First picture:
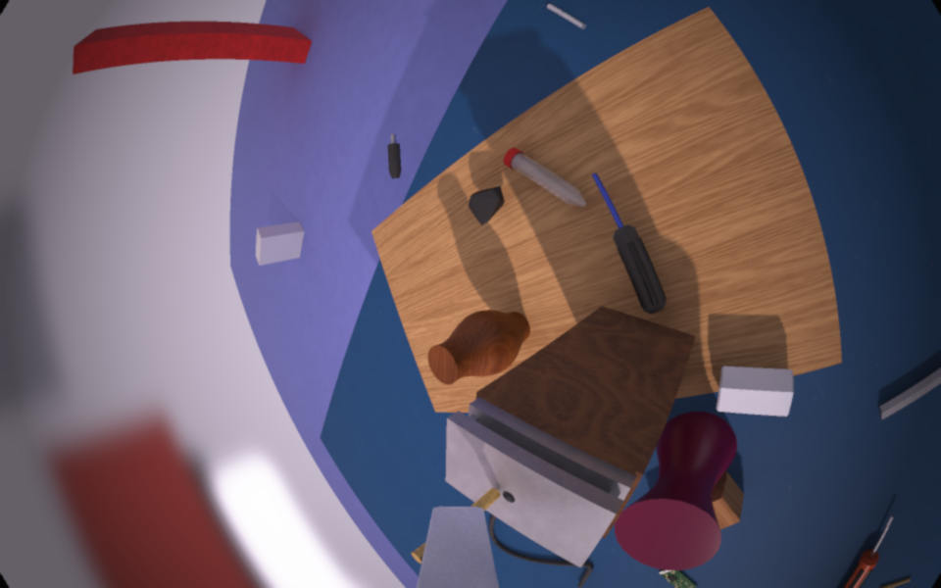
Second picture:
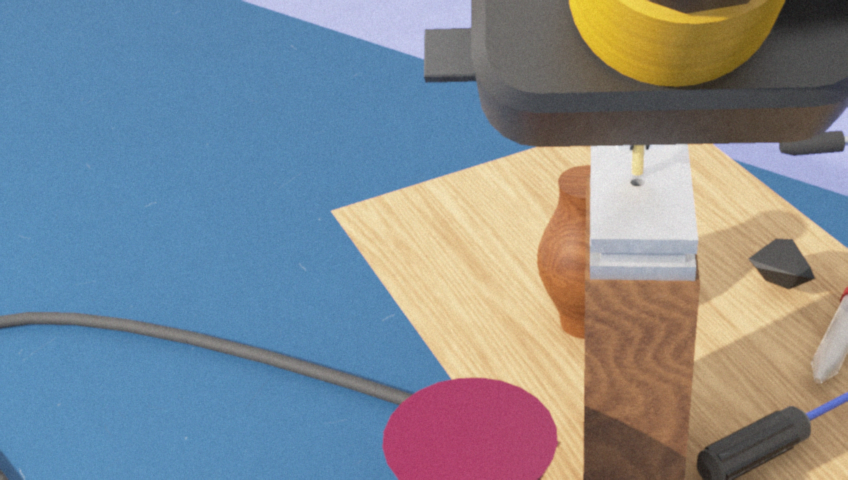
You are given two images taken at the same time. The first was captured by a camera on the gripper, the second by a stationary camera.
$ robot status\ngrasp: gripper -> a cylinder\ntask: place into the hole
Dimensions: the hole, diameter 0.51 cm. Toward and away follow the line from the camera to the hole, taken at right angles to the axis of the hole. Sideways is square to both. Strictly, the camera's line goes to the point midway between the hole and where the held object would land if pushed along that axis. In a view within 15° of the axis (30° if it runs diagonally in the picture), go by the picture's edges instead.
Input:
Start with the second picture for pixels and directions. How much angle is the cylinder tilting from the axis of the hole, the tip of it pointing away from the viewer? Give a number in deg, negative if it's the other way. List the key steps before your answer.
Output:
If it were straight, the cylinder would be seen about 57° from end-on
It's seen about 57° from end-on
Its rear end leans 57 - 57 = 0°
=> 0

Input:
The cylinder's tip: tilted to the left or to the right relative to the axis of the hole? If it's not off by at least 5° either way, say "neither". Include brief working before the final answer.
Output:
Tip at (637, 172)
10 mm back along its center line: (638, 148)
If it were straight, that would be at (638, 148)
The difference has a component of 0.0 px to the right
At about 2.93 px/mm, that's 0.0 / 2.93 = 0.0 mm
Its rear end leans asin(0.0 / 10) = 0° that way
=> neither

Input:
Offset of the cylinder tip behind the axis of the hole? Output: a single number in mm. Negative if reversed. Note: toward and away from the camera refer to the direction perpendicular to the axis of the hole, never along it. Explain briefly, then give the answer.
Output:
The second picture: tip at (637, 172), hole at (637, 182)
The first picture: tip at (495, 492), hole at (508, 496)
Let g be the gap along the axis, d the offset away from the second picture's camera, and s the offset to the right in the second picture
s ≈ -0.2 mm
In the second picture it looks 3.6 mm out along the axis: 0.83 g + 0.56 d = 3.6
In the first picture it looks -4.2 mm across the axis (right is positive): -0.96 d - 0.28 s = -4.2
Solving: g = 1.3 mm, d = 4.4 mm
=> 4.4
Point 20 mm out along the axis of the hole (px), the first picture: (468, 534)
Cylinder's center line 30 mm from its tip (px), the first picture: (429, 547)
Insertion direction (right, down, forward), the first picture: [0.66, -0.22, 0.72]
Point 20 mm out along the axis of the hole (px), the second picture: (639, 133)
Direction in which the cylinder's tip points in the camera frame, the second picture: [0.07, 0.80, 0.59]
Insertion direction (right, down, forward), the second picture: [0.07, 0.80, 0.59]
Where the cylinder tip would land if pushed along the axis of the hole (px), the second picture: (637, 175)
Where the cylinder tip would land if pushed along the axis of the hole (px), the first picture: (498, 490)

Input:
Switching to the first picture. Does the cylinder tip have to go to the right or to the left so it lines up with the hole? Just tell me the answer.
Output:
Right

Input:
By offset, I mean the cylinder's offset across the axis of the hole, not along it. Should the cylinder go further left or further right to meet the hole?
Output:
right
